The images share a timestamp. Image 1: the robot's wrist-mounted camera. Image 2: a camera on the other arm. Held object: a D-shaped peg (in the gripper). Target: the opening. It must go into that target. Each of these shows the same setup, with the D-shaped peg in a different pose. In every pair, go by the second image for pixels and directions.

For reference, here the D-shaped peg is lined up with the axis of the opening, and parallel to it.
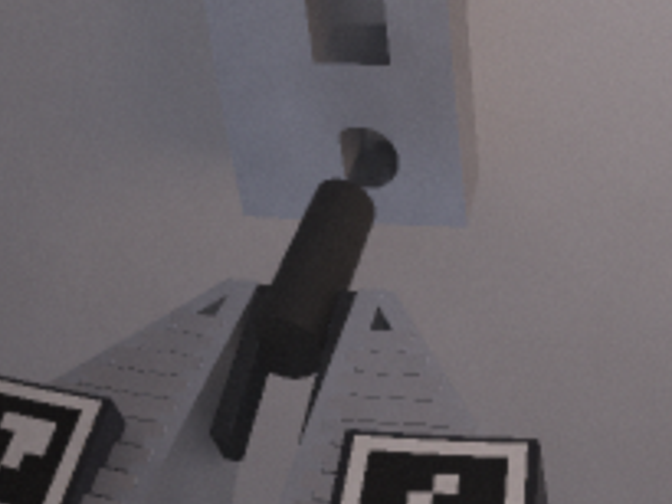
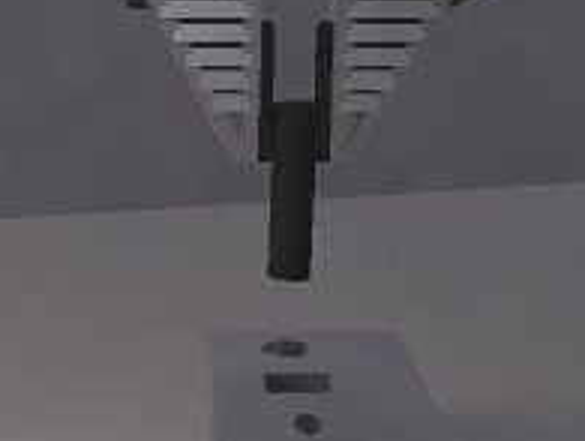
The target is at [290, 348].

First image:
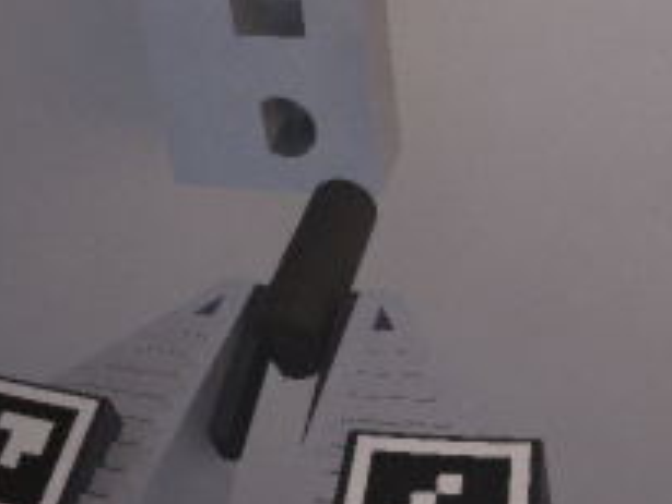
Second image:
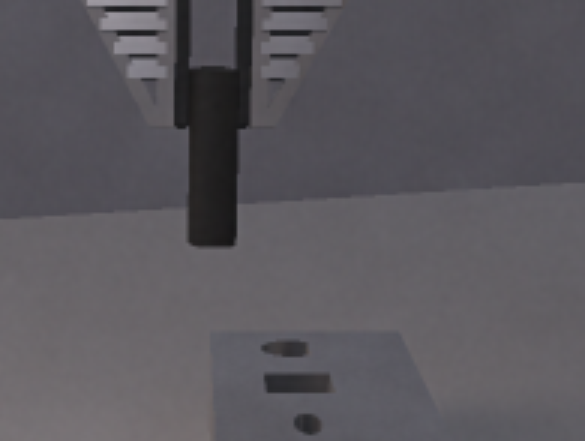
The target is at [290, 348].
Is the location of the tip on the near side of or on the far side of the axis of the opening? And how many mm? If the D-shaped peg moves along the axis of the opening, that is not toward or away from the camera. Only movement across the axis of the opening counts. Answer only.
0.9 mm to the far side

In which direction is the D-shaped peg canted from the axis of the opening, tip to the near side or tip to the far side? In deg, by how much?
0°

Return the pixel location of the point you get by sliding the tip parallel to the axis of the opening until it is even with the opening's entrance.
[212, 345]

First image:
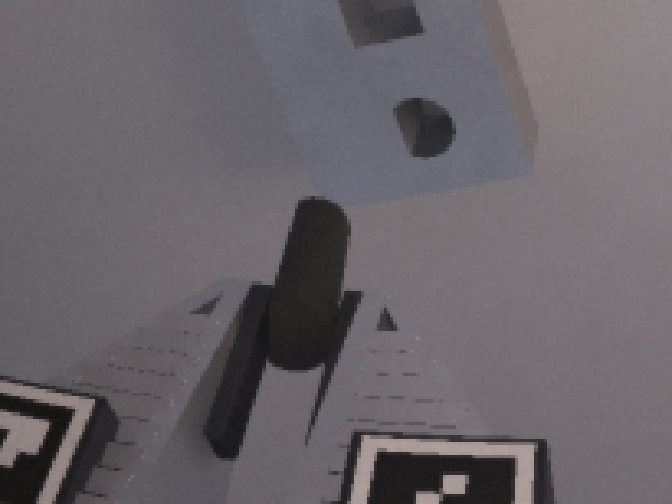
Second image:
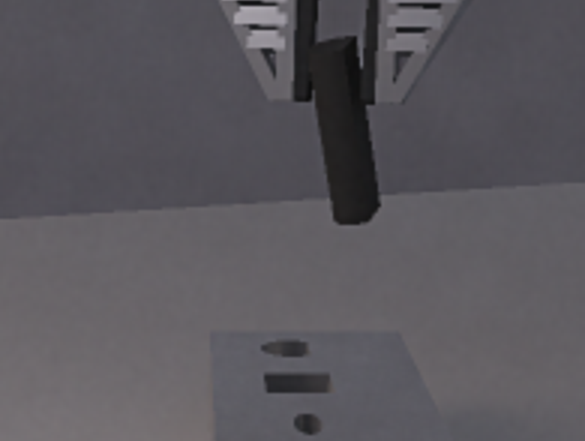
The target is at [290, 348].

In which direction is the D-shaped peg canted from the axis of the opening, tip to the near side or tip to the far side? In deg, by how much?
8° to the far side

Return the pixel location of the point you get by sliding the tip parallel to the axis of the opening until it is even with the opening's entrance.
[352, 348]

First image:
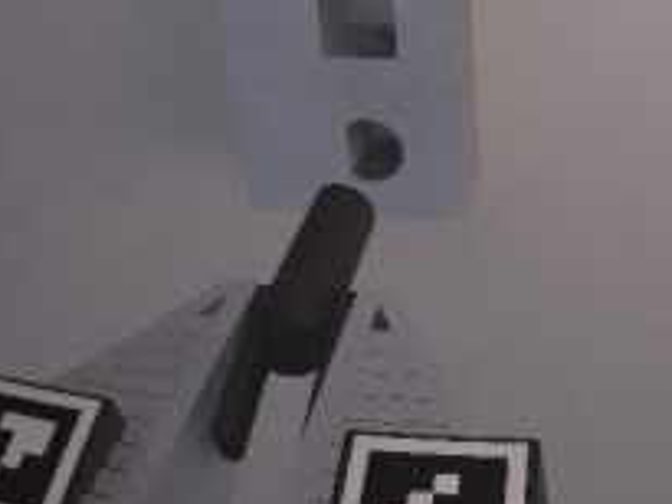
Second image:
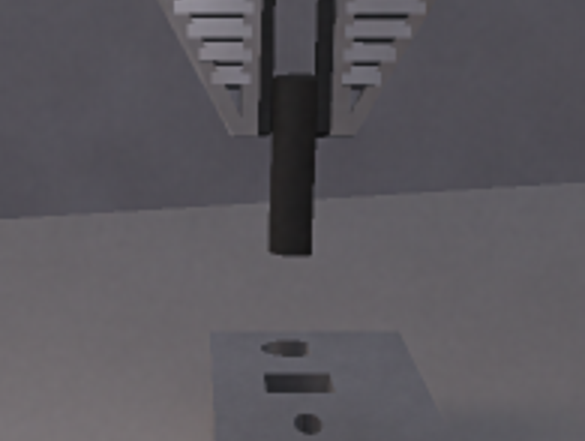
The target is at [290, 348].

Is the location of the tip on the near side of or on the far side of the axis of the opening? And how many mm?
0.4 mm to the far side

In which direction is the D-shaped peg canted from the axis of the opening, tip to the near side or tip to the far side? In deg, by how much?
0°

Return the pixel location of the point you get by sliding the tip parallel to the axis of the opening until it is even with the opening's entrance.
[290, 347]

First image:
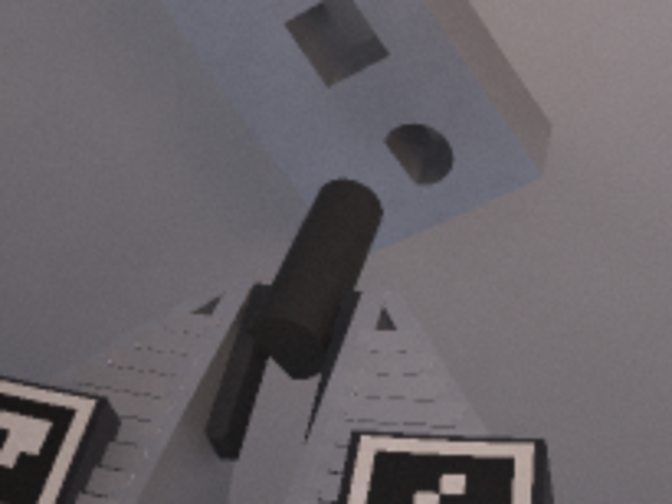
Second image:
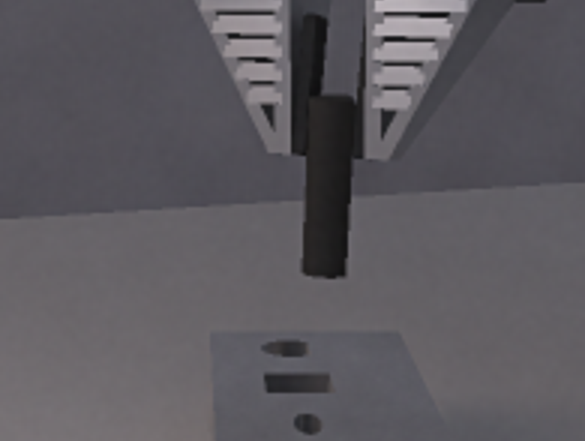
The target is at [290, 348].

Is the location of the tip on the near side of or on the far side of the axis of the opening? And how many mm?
2.6 mm to the near side

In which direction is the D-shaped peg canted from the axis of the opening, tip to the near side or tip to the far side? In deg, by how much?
0°

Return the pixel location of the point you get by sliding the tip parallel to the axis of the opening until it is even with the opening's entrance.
[324, 353]
